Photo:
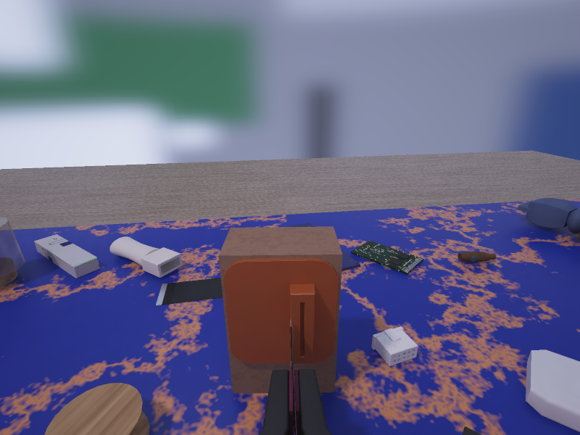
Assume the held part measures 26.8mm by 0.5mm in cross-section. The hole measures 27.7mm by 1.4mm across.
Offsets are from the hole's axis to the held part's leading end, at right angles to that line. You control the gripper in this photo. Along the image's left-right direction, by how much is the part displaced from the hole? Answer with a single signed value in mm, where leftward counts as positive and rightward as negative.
+5 mm
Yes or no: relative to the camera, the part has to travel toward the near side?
Yes
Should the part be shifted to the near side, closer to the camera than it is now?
Yes
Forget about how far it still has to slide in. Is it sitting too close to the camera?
No
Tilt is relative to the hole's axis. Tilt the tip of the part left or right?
Right
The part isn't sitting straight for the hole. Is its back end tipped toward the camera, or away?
Away
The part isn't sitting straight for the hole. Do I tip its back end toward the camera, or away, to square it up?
Toward
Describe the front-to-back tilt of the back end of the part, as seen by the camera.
Leaning away from the camera
